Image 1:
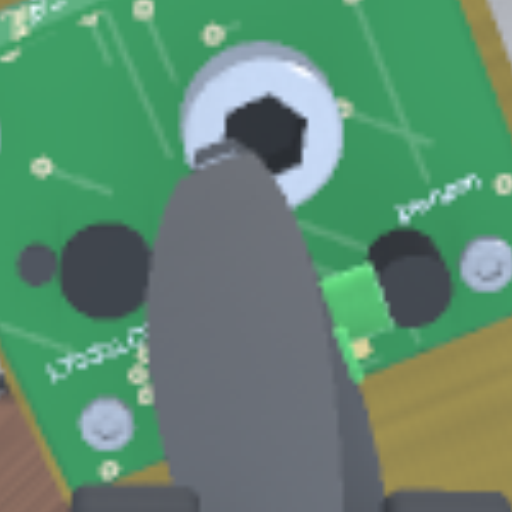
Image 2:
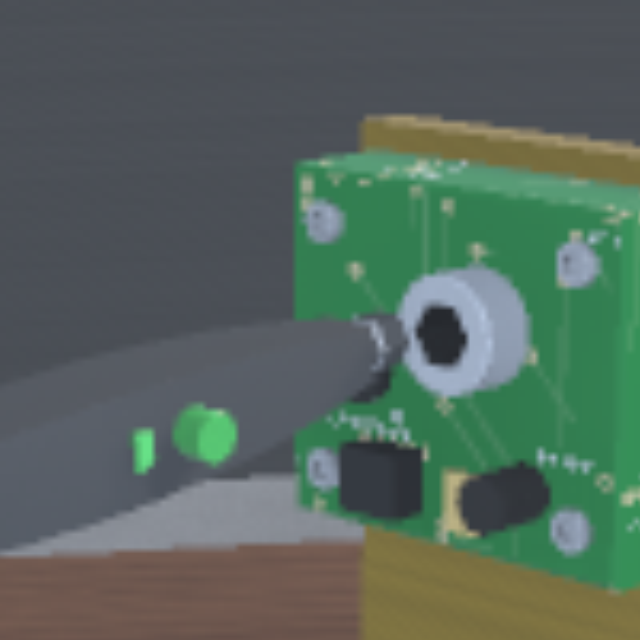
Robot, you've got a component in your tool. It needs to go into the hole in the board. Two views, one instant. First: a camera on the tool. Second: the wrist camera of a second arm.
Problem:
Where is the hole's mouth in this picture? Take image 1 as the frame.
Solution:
(264, 138)

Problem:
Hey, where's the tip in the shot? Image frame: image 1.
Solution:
(223, 170)

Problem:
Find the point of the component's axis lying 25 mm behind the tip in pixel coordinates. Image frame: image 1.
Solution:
(246, 306)

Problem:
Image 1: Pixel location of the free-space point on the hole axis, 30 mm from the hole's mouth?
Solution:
(300, 256)

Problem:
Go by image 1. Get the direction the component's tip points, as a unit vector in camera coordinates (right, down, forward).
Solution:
[0.02, -0.50, 0.86]

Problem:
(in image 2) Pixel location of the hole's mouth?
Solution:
(441, 335)

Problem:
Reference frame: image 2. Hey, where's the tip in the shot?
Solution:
(390, 336)

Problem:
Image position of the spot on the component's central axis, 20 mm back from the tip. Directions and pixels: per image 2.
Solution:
(239, 387)

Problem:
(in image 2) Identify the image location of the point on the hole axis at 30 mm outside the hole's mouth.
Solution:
(220, 387)

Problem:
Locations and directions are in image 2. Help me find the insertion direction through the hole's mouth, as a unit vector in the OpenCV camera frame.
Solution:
[0.70, -0.27, 0.66]

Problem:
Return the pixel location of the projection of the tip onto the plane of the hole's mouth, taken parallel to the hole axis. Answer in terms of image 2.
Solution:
(413, 331)

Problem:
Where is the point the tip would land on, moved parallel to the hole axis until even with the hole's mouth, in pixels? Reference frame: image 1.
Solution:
(221, 158)

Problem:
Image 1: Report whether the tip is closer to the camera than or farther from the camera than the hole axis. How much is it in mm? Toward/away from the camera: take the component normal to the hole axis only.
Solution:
1 mm farther

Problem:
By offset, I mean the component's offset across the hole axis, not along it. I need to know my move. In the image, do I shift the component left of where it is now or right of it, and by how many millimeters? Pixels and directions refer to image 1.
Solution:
Right of it, 4 mm

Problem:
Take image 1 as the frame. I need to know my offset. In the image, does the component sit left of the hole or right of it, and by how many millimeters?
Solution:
Left of it, 4 mm

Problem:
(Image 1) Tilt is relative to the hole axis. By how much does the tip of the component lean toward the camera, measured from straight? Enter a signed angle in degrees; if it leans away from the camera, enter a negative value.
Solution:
6°

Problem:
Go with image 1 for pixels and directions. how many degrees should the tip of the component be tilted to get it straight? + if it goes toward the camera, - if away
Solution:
-6°

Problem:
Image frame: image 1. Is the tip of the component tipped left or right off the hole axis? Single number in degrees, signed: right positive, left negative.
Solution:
2

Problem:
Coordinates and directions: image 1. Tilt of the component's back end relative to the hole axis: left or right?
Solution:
Left
